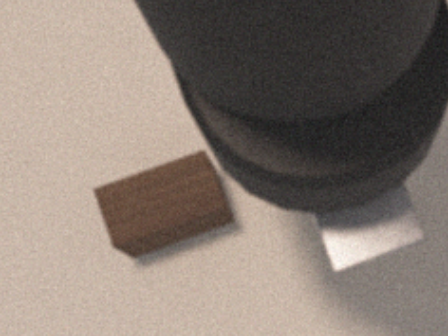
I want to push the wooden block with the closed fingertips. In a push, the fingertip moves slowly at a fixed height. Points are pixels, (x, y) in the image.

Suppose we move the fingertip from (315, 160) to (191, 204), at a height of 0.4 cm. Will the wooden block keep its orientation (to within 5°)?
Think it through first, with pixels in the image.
In the image, it goes mostly left.
The center of mass is at (167, 206). Projected to the push's height, it's at (172, 211).
The push's line passes through the center of mass.
Pushing left, through the center of mass, slides it with almost no turn.
Answer: Yes
